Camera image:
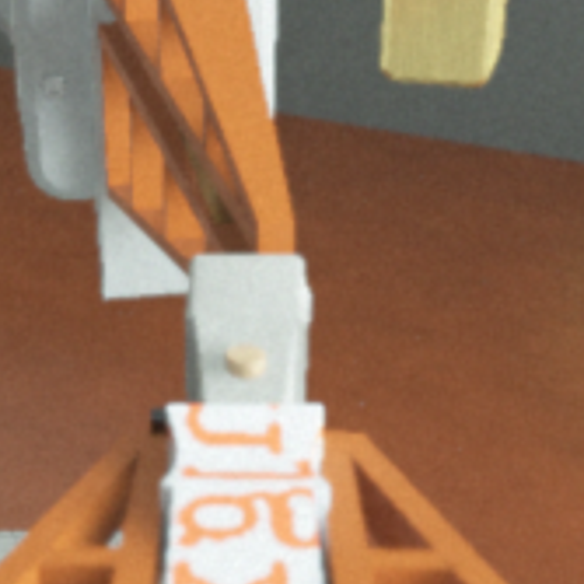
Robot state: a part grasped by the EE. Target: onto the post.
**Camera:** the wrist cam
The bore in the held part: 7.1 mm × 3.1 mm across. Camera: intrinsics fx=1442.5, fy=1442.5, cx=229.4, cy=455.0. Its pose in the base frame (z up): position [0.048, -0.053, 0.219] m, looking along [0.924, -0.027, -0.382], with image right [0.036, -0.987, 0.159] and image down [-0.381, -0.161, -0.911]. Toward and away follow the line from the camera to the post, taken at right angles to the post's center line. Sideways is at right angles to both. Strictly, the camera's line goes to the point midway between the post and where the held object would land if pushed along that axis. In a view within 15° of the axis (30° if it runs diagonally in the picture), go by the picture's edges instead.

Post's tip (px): [299, 313]
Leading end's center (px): [245, 320]
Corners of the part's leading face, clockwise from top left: [189, 254], [302, 254], [298, 383], [192, 383]
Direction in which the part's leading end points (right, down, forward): [0.01, -0.55, 0.83]
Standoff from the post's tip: 1.2 mm
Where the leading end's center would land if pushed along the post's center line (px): [243, 315]
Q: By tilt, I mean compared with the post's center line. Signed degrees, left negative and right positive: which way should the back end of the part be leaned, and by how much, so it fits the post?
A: +10°
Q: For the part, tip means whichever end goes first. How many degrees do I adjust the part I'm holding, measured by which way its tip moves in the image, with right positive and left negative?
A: -10°
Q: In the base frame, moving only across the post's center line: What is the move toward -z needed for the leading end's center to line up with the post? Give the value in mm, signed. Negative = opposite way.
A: -1.0
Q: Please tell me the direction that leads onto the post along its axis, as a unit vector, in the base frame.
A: [0.96, 0.22, 0.14]
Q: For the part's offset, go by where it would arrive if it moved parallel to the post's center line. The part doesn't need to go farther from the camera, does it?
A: Yes, it does.
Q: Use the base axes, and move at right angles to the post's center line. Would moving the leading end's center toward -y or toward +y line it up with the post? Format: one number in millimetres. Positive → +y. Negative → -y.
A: -6.2
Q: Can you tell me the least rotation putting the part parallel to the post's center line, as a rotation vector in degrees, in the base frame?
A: [-2, 2, 10]
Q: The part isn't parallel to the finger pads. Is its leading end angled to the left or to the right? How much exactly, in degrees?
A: 0°
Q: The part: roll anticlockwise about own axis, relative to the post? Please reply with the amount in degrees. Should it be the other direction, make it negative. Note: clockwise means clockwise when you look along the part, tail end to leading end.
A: 0
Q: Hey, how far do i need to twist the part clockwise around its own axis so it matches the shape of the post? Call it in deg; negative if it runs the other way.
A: 0
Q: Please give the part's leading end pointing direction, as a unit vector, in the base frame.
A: [0.98, 0.05, 0.19]
